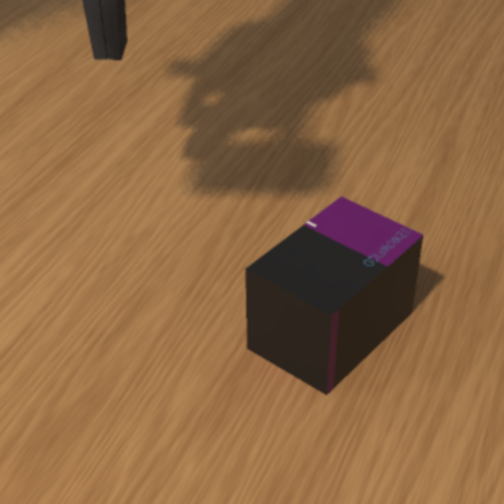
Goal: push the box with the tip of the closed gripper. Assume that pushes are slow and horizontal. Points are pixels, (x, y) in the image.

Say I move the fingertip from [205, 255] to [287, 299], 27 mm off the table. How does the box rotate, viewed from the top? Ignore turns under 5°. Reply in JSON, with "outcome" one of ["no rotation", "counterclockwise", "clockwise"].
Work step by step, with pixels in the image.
In the image, it goes mostly right.
The center of mass is at [334, 292]. Projected to the push's height, it's at [334, 284].
The push's line passes below the center of mass.
Pushing right, below the center of mass, turns it counterclockwise.
Answer: {"outcome": "counterclockwise"}
